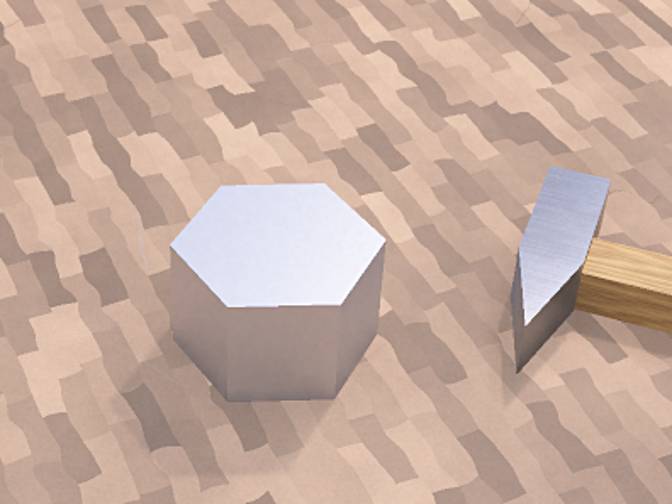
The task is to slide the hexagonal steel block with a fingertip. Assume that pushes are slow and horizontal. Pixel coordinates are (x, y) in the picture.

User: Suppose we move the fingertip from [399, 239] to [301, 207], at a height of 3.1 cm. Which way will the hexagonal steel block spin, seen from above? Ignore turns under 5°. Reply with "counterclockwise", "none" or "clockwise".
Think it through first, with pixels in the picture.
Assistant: In the picture, it goes mostly left.
The center of mass is at [276, 290]. Projected to the push's height, it's at [277, 272].
The push's line passes above the center of mass.
Pushing left, above the center of mass, turns it counterclockwise.
Answer: counterclockwise
